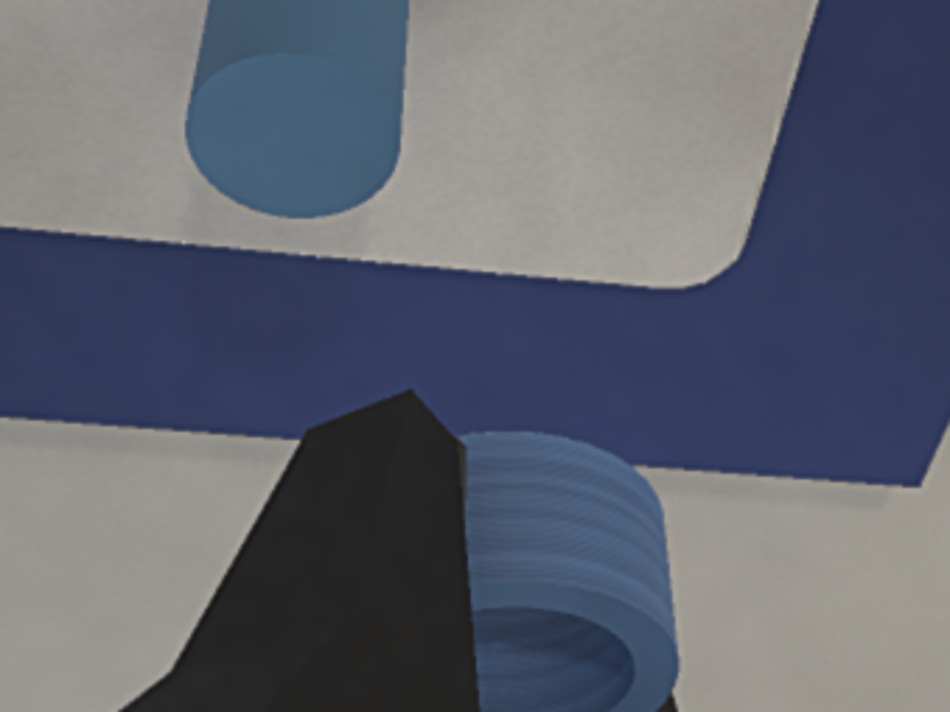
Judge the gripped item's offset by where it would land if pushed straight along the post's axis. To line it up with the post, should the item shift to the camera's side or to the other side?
the camera's side
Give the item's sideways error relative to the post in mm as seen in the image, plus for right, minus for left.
+17.1 mm
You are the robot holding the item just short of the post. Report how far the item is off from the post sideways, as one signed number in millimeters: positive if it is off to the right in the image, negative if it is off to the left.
+17.1 mm
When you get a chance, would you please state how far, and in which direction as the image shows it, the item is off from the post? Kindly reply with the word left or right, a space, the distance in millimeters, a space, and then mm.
right 17.1 mm
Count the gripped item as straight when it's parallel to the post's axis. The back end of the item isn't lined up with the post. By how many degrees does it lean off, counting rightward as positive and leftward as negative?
+2°
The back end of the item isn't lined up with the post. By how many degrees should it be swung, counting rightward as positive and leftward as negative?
-2°
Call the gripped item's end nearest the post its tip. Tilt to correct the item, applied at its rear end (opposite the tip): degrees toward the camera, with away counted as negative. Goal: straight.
3°
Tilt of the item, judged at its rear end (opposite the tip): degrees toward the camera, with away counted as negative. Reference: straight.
-3°
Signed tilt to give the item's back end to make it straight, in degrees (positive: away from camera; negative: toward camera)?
-3°
